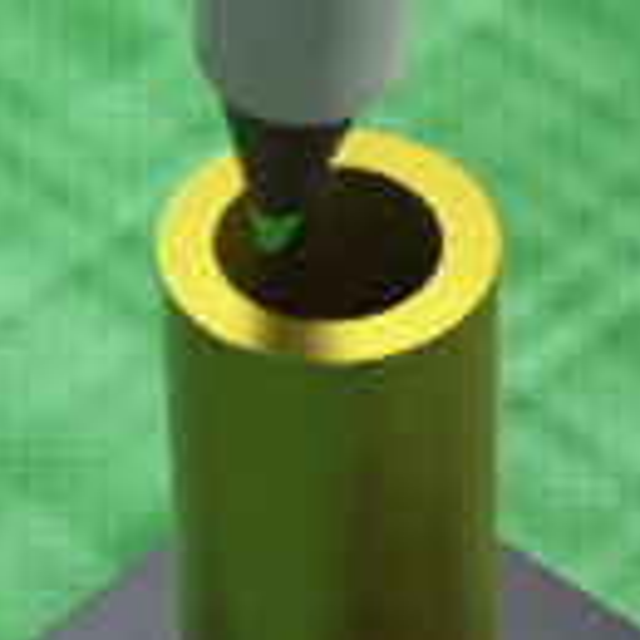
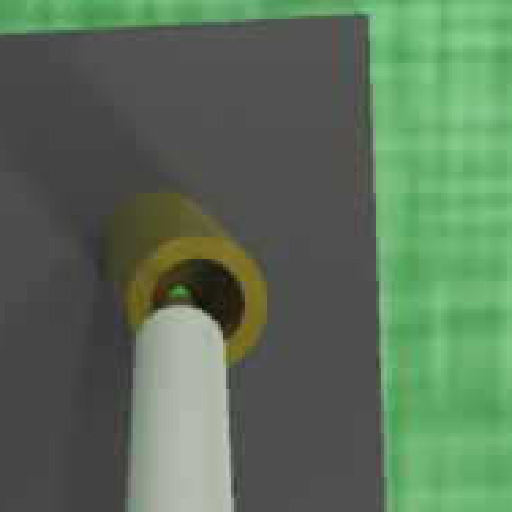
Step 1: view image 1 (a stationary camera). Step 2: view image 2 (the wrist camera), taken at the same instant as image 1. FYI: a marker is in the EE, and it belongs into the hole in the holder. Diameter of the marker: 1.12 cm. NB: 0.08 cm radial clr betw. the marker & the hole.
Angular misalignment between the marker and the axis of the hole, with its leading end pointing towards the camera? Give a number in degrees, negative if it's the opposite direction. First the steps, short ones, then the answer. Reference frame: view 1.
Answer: Leading end at [271, 243]
10 mm back along its center line: [285, 136]
If it were straight, that would be at [266, 103]
The difference has a component of 29.2 px towards the camera
At about 12.58 px/mm, that's 29.2 / 12.58 = 2.3 mm
Its rear end leans asin(2.3 / 10) = 13° that way, so its leading end points away from the camera
=> -13

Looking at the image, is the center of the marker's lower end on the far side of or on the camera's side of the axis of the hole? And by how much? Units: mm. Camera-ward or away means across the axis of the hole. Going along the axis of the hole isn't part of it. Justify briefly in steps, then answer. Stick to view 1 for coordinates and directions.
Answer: Leading end at [271, 243], hole at [328, 242]
Gap along the axis ≈ 0.3 mm
Pushed straight in, it lands at [271, 247]
Its miss has a component of 3.6 px towards the camera
Scale that way ≈ 12.47 px/mm
Offset = 3.6 / 12.47 = 0.3 mm
=> Camera's side, 0.3 mm

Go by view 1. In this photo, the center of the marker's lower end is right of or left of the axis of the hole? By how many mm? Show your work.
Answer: Leading end at [271, 243], hole at [328, 242]
Gap along the axis ≈ 0.3 mm
Pushed straight in, it lands at [271, 247]
Its miss has a component of 56.7 px left
Scale that way ≈ 18.26 px/mm
Offset = 56.7 / 18.26 = 3.1 mm
=> Left, 3.1 mm

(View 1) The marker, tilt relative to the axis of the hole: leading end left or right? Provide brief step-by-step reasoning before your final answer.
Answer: Leading end at [271, 243]
10 mm back along its center line: [285, 136]
If it were straight, that would be at [266, 103]
The difference has a component of 17.3 px right
At about 18.81 px/mm, that's 17.3 / 18.81 = 0.9 mm
Its rear end leans asin(0.9 / 10) = 5° that way, so its leading end points left
=> Left
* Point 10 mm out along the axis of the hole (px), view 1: [325, 102]
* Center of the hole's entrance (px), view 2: [197, 304]
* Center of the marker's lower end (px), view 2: [179, 291]
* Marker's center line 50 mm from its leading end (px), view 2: [179, 459]
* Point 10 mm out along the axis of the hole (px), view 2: [205, 316]
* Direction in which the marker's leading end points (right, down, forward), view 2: [0.00, -0.40, 0.92]
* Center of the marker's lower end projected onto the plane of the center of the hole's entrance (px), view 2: [179, 291]

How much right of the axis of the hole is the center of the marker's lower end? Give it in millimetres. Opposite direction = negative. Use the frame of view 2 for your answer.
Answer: -2.5

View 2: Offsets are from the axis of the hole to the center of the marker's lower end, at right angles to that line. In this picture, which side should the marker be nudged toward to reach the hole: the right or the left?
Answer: It should be nudged toward the right.
